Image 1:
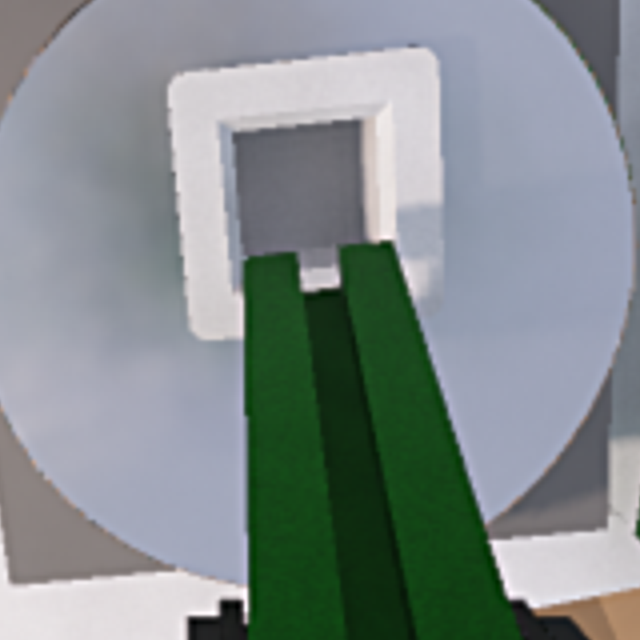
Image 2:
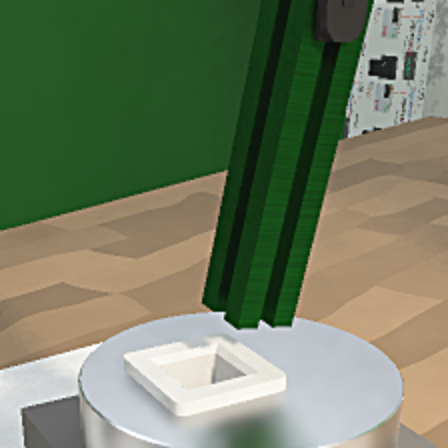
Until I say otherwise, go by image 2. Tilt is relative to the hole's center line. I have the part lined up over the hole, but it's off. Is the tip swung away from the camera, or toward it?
Toward the camera.
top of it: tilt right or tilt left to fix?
left
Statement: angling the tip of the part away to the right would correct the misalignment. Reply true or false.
true
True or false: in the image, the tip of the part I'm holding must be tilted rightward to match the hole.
True
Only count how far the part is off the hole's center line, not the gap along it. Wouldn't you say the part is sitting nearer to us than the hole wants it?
No
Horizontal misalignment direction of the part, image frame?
right
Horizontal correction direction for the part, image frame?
left
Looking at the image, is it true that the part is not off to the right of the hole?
No
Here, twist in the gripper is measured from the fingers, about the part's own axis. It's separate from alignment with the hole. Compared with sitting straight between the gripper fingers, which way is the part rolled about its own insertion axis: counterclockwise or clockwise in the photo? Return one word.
counterclockwise
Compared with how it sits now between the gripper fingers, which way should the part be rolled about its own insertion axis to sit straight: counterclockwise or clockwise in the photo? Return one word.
clockwise
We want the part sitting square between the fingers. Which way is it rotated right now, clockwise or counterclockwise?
Right now it's rotated counterclockwise, by 8°.
